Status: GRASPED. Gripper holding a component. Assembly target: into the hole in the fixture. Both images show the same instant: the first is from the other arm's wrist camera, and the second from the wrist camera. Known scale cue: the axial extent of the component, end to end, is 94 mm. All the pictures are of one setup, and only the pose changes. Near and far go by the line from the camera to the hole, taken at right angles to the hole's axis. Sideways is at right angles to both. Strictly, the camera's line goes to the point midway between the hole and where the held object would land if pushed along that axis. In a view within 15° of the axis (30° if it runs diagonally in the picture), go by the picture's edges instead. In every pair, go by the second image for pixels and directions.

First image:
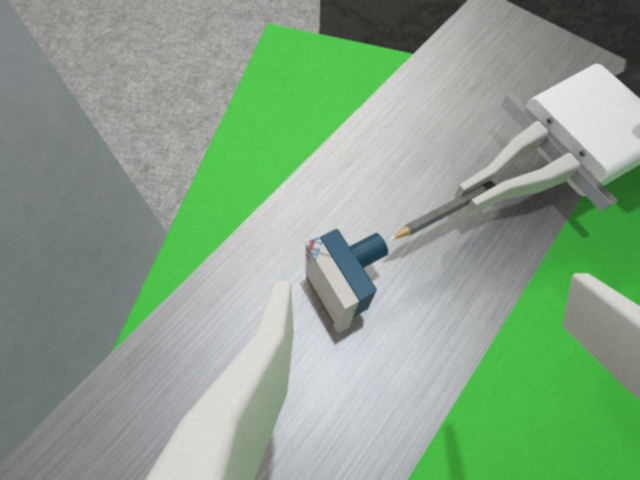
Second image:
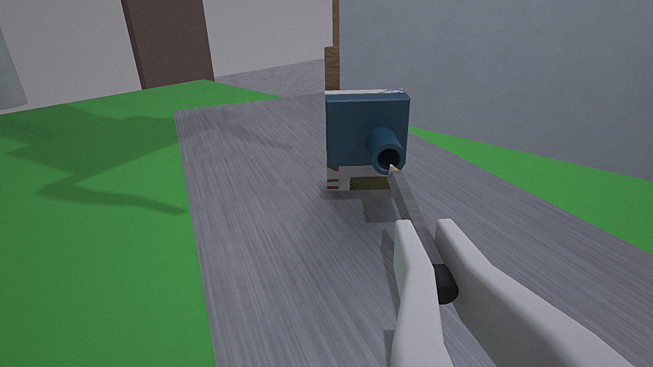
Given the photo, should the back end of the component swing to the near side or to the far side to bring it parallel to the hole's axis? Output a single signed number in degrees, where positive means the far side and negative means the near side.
0
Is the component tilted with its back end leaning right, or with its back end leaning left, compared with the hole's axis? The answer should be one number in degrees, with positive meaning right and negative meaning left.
0
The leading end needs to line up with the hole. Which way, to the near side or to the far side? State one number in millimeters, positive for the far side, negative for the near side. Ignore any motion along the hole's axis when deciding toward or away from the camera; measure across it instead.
0.0
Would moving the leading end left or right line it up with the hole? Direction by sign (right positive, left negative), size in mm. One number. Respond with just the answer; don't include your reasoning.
0.0
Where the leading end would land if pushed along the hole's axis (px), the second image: (388, 160)

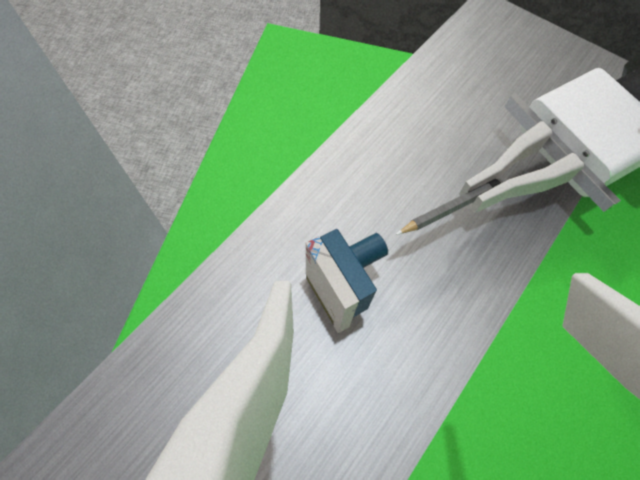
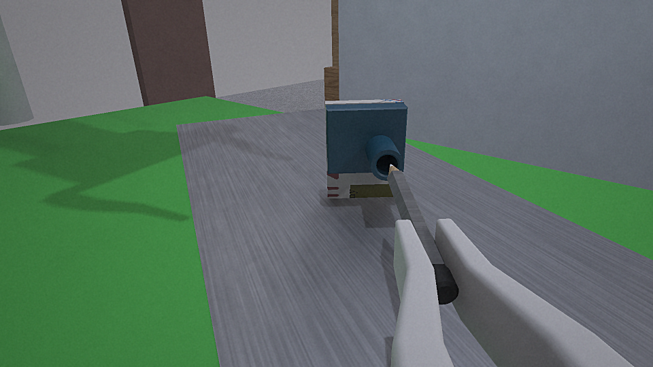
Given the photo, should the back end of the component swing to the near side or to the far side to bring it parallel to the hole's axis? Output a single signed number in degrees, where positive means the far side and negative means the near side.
-3
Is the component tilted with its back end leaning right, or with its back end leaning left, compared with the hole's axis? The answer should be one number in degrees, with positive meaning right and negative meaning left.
-1
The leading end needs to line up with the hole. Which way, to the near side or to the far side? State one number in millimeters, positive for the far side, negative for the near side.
4.2
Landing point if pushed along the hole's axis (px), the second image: (387, 157)

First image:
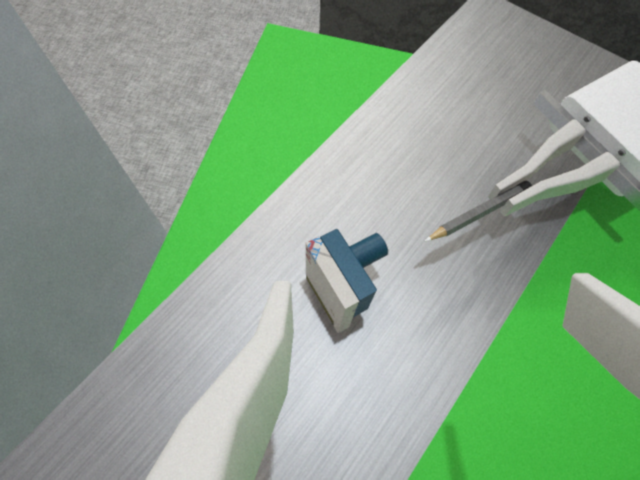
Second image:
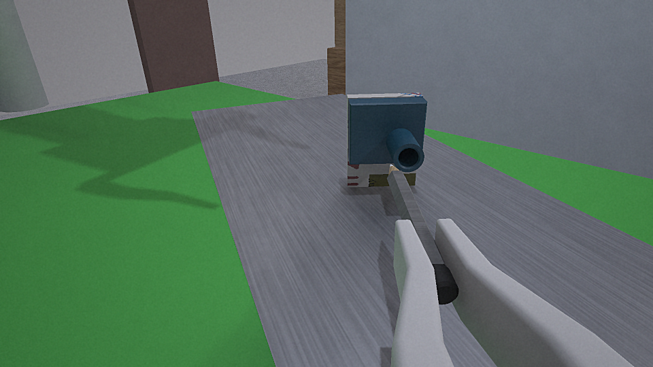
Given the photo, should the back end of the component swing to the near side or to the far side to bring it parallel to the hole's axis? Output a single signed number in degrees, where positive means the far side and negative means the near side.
0
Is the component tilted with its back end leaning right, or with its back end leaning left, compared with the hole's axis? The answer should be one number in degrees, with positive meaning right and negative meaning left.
0
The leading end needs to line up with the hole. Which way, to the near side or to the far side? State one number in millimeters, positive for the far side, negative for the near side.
12.8
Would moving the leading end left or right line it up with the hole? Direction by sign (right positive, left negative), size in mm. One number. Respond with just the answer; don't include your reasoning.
10.1
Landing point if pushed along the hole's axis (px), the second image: (383, 147)

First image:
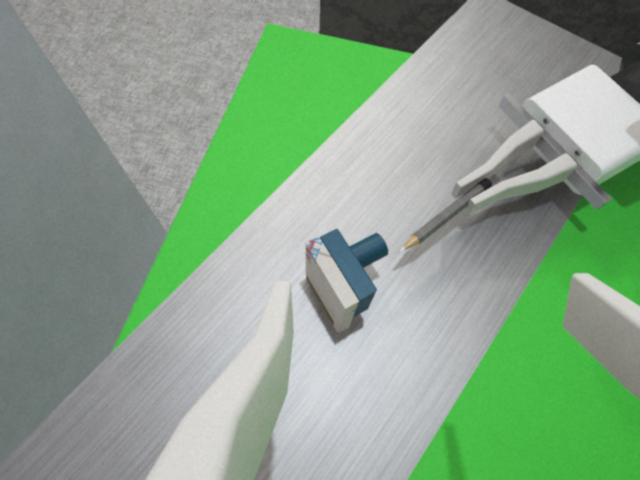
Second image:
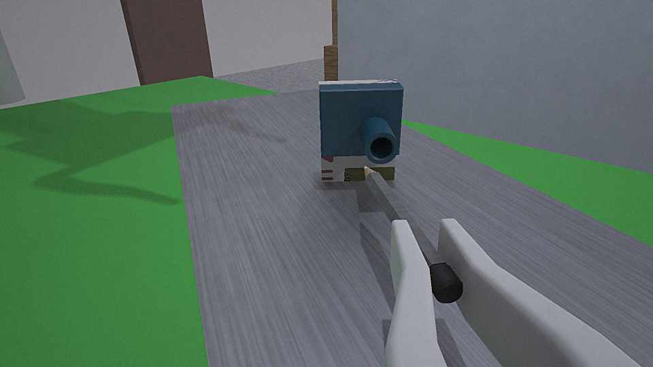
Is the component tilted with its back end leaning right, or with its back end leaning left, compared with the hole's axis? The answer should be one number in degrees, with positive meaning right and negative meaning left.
9
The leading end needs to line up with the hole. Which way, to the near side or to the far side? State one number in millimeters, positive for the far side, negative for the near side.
-2.3
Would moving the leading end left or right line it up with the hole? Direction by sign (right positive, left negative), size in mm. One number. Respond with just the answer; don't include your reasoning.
10.9
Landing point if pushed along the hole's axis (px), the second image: (363, 159)

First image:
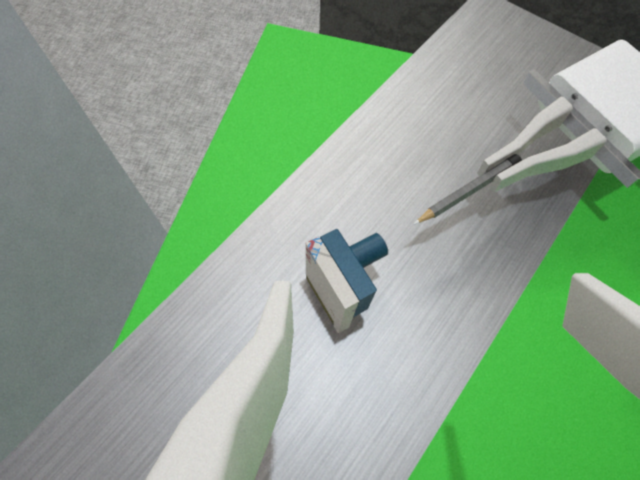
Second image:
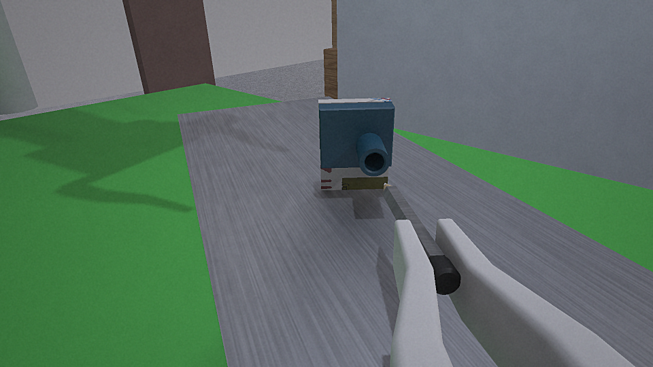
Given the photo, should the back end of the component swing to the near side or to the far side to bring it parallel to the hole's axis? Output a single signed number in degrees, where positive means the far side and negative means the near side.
8
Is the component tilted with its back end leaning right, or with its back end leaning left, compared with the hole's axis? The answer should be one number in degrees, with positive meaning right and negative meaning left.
5
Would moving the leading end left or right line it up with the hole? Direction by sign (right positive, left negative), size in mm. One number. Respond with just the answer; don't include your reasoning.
-1.8
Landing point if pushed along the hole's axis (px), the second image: (377, 162)

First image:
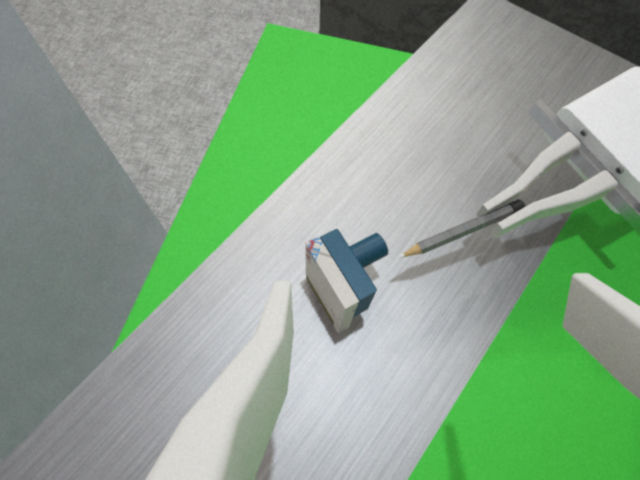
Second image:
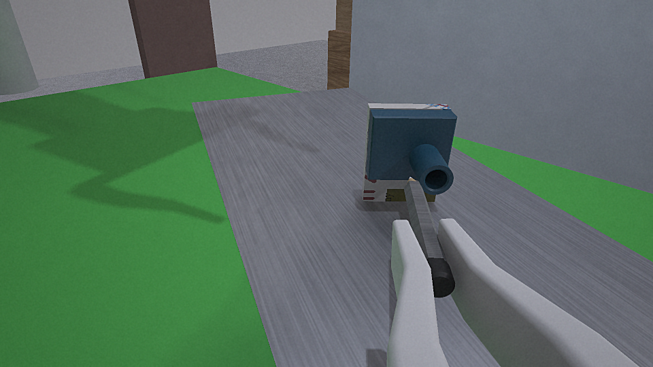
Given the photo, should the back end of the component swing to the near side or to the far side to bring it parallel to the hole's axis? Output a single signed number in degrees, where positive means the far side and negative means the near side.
11
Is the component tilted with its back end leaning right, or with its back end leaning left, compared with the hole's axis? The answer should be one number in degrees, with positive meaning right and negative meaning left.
-2
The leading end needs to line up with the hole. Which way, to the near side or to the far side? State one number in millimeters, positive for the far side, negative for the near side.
10.4
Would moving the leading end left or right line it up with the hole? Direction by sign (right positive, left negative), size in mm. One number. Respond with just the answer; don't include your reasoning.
11.4
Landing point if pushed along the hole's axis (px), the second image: (408, 174)
